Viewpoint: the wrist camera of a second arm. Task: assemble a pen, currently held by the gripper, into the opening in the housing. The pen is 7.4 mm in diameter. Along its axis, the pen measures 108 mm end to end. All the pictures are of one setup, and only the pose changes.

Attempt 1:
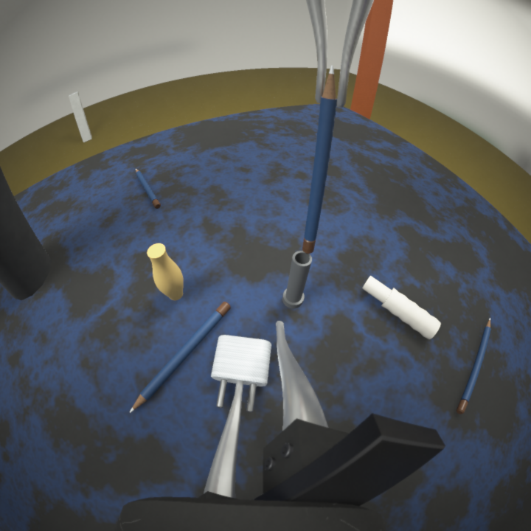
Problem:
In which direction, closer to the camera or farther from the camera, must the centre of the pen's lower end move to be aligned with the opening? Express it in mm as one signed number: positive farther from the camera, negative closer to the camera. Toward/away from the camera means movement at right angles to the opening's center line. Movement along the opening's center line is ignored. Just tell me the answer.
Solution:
-5.3
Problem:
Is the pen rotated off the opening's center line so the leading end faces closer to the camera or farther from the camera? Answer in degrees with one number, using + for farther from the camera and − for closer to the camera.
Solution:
-6
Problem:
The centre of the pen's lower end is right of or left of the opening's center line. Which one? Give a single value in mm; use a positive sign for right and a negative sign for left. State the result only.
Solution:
2.3
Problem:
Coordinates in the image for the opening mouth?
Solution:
(302, 258)
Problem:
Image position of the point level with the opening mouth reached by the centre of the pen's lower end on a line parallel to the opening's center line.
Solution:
(307, 252)

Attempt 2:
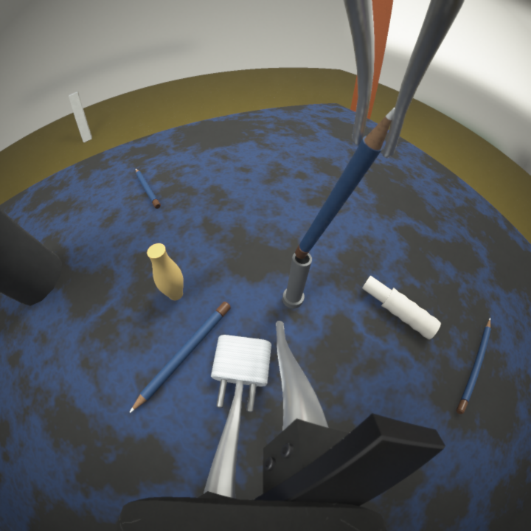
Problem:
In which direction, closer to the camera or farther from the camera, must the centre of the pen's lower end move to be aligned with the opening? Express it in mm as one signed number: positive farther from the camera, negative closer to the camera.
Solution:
-0.9
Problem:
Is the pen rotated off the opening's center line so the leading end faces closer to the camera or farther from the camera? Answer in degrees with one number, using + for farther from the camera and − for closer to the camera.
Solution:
14
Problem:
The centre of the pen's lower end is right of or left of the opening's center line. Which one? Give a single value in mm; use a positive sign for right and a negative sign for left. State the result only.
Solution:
-1.8
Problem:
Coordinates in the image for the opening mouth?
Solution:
(302, 258)
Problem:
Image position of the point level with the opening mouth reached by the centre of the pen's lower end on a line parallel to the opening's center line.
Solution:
(299, 256)

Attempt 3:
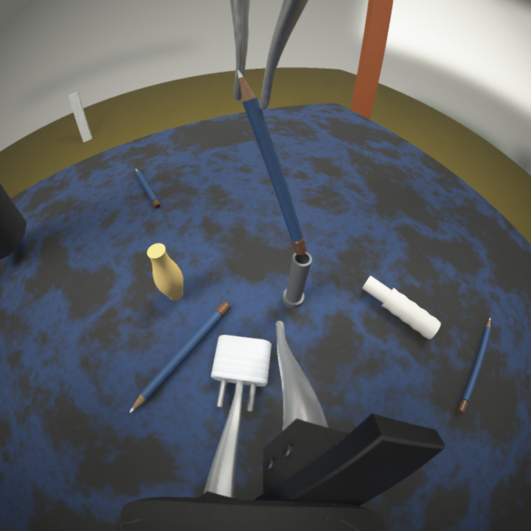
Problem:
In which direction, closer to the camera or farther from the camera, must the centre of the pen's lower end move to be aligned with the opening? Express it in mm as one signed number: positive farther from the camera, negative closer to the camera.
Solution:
-0.4
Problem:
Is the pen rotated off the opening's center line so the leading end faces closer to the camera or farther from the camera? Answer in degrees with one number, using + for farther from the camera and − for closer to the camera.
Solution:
-9
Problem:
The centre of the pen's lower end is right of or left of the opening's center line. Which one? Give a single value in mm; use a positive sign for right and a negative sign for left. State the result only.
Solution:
-1.3
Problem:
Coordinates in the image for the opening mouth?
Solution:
(302, 258)
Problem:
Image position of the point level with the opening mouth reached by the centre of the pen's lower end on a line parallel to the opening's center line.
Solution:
(300, 257)
